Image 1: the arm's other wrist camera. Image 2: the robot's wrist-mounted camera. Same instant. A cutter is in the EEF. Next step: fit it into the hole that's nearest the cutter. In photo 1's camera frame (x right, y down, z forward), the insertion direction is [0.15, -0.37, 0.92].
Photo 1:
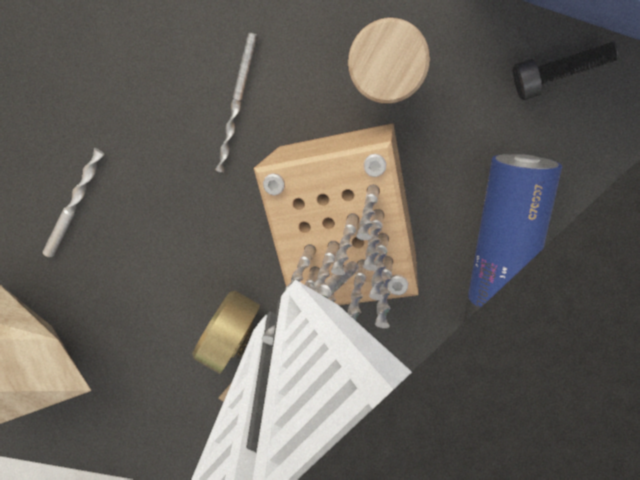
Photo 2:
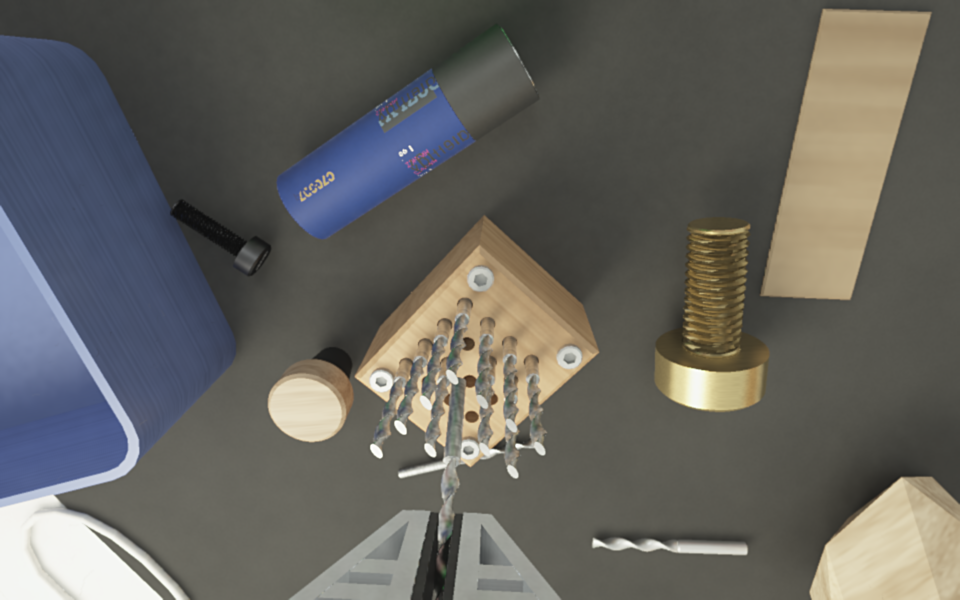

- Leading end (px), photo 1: (353, 266)
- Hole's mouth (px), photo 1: (357, 242)
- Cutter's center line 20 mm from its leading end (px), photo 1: (327, 289)
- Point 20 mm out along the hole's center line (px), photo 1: (351, 270)
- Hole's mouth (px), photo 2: (467, 344)
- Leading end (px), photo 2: (458, 381)
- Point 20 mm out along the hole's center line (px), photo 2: (461, 382)
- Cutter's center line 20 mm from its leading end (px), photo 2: (452, 453)
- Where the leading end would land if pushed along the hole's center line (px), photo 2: (464, 344)
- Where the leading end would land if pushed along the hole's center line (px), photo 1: (359, 240)

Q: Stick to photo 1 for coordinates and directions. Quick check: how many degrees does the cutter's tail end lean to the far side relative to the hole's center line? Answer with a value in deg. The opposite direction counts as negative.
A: -6

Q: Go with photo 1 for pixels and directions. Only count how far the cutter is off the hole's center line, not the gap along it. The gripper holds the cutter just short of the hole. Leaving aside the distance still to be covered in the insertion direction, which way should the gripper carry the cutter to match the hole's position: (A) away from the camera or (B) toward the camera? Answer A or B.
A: A

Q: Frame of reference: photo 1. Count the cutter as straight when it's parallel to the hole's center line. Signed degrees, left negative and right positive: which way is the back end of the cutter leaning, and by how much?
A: -14°

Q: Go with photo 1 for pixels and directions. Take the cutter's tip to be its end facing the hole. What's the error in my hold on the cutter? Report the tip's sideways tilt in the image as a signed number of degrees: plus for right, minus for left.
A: 14°

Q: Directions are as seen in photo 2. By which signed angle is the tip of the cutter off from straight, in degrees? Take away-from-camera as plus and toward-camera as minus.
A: -15°
